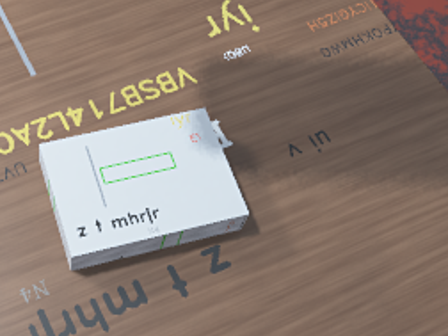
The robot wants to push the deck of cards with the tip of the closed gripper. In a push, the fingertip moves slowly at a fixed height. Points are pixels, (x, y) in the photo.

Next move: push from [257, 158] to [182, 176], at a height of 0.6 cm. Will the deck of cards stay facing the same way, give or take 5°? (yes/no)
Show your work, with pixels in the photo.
In the photo, it goes mostly left.
The center of mass is at [140, 186].
The push's line passes through the center of mass.
Pushing left, through the center of mass, slides it with almost no turn.
Answer: yes
